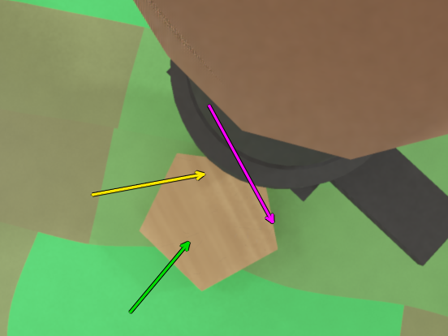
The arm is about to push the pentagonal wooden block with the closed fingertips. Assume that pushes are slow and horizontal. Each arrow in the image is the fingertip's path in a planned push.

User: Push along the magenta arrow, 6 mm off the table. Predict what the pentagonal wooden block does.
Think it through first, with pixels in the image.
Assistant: The push goes from (209, 105) to (272, 221).
In the image, it goes mostly down.
The center of mass is at (211, 216).
The push's line passes right of the center of mass.
Pushing down, right of the center of mass, turns it clockwise.
Answer: It slides, and turns clockwise by about 40° (seen from above).
